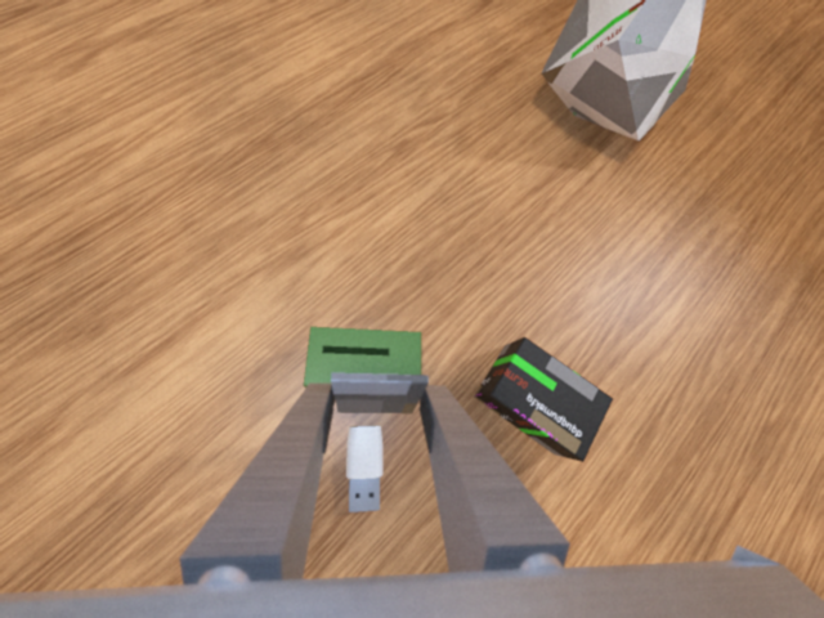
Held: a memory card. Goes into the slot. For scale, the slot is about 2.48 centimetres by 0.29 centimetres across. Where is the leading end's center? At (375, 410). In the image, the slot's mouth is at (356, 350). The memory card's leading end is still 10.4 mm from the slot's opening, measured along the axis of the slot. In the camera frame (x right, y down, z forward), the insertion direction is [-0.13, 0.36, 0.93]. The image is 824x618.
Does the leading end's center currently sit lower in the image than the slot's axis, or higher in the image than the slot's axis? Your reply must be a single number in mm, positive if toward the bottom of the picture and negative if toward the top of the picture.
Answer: +22.2
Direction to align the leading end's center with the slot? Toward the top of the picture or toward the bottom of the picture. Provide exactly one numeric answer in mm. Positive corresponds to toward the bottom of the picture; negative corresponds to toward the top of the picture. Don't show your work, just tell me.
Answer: -22.2
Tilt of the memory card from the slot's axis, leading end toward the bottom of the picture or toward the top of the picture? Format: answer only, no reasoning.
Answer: Down
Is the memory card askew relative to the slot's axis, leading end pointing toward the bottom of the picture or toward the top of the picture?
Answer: Down
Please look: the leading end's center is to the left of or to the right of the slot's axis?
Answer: Right
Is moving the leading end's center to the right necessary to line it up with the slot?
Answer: No
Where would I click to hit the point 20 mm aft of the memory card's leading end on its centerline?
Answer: (378, 392)
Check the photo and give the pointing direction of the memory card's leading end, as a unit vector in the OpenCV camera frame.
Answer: [-0.13, 0.50, 0.86]
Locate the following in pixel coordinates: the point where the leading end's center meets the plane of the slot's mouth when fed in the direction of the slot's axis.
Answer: (374, 412)
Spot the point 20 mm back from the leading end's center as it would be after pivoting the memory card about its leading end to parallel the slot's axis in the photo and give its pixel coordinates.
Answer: (378, 403)
